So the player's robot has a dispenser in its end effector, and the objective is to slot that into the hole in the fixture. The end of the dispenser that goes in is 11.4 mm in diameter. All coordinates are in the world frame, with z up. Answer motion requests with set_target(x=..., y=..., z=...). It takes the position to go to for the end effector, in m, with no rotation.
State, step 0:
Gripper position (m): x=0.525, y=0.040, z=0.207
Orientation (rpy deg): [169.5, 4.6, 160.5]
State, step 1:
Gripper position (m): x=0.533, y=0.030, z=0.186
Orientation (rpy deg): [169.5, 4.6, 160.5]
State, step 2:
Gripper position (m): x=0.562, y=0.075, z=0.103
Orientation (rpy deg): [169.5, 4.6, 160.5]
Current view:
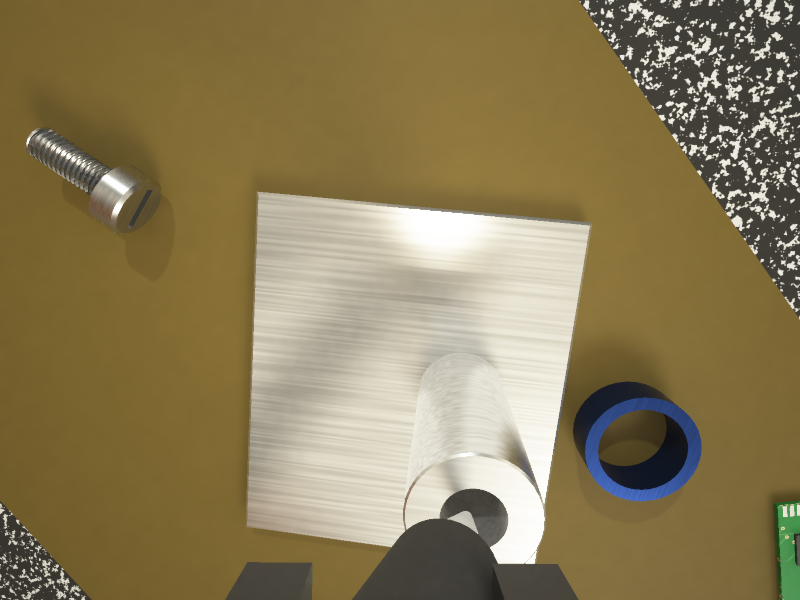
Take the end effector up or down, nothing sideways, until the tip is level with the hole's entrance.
set_target(x=0.562, y=0.075, z=0.101)

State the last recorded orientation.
[169.5, 4.6, 160.5]

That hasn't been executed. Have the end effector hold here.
set_target(x=0.562, y=0.075, z=0.103)

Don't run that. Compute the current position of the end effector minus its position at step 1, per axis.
x=0.029, y=0.045, z=-0.083
